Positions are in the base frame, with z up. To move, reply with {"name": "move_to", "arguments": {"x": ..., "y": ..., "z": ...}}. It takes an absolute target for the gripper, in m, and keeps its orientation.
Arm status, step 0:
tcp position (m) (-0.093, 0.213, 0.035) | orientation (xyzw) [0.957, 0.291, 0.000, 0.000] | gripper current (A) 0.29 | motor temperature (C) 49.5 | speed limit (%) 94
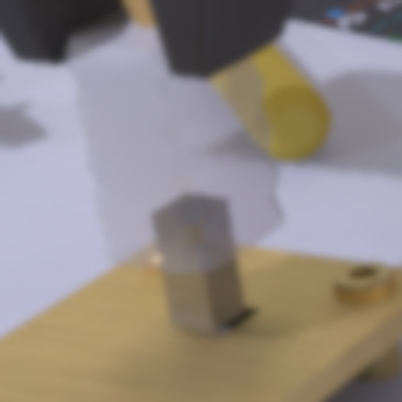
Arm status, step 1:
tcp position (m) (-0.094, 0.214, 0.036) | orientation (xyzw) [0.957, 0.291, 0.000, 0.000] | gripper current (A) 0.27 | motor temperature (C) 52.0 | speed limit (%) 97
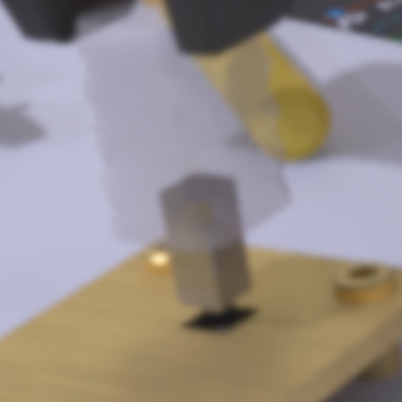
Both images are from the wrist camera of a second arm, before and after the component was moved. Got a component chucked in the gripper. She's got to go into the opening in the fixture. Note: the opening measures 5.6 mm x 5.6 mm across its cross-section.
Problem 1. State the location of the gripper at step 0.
(-0.093, 0.213, 0.035)

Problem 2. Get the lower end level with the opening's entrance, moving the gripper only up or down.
{"name": "move_to", "arguments": {"x": -0.094, "y": 0.214, "z": 0.034}}

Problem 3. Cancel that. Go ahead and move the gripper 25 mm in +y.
{"name": "move_to", "arguments": {"x": -0.094, "y": 0.239, "z": 0.036}}
